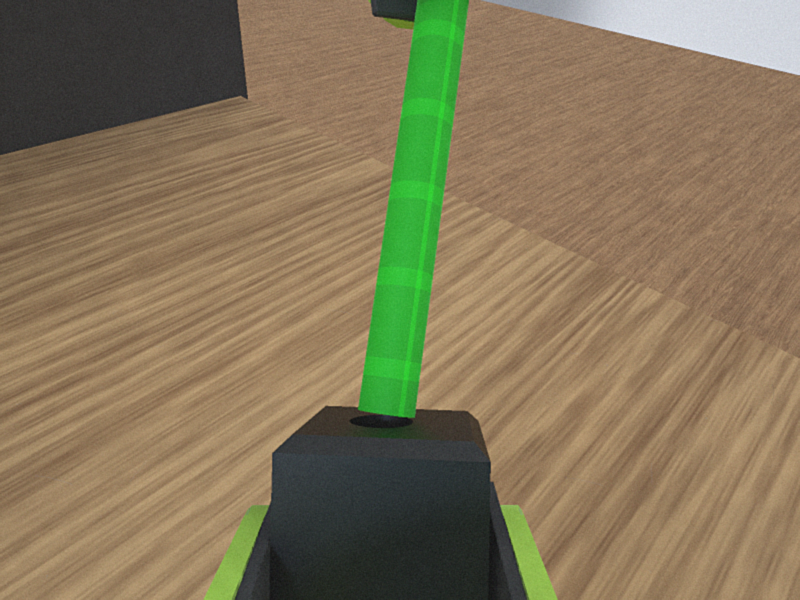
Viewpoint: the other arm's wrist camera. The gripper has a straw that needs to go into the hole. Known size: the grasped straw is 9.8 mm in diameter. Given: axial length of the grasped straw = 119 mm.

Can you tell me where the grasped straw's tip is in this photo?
(386, 413)
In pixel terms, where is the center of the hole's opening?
(381, 421)
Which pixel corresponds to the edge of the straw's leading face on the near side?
(386, 414)
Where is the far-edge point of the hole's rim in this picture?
(381, 414)
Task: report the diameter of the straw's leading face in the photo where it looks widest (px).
57 px
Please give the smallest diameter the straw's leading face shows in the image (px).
3 px
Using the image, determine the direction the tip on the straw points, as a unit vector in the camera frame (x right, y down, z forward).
[-0.14, 0.98, -0.15]
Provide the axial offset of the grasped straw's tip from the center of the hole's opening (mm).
1.1 mm
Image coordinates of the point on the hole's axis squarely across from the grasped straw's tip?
(381, 414)
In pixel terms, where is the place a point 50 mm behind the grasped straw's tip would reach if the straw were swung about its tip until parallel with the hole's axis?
(392, 119)
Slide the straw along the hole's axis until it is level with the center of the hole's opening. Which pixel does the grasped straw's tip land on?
(386, 419)
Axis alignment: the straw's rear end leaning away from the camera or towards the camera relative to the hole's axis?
away
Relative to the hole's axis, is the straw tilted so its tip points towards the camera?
yes
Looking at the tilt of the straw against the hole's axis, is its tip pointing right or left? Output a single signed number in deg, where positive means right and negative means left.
-7
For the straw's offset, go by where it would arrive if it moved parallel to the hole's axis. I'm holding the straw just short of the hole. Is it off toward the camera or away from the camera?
It's off away from the camera.
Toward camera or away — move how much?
1.4 mm toward the camera.
